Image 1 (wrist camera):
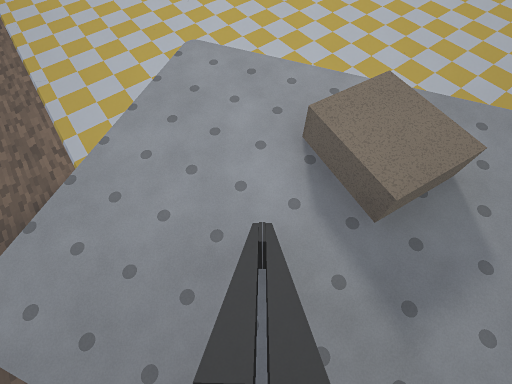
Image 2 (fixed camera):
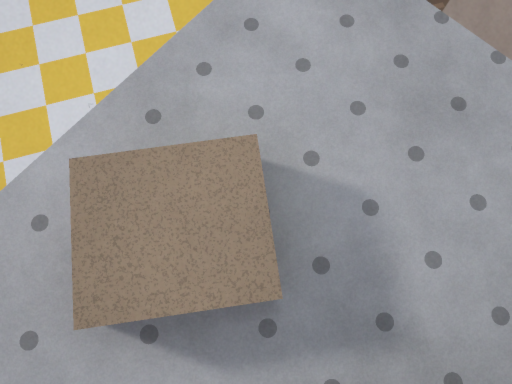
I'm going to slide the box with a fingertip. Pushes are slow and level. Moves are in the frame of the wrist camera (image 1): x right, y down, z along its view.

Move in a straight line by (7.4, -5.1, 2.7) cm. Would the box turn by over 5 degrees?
No.

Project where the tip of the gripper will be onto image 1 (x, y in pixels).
(373, 150)

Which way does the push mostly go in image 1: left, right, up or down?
right

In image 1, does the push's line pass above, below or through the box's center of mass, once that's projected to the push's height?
Through it
